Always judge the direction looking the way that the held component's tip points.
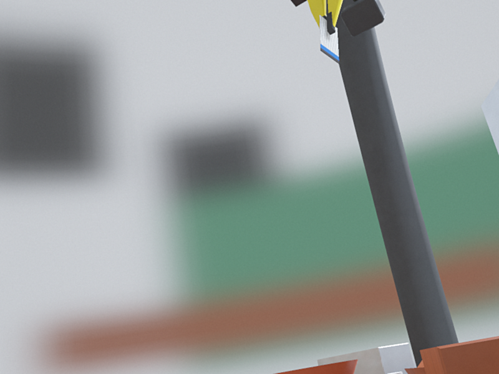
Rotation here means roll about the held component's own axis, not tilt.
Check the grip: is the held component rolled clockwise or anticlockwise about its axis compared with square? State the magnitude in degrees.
clockwise, 13.3°

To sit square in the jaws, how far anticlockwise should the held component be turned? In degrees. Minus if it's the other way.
13.3
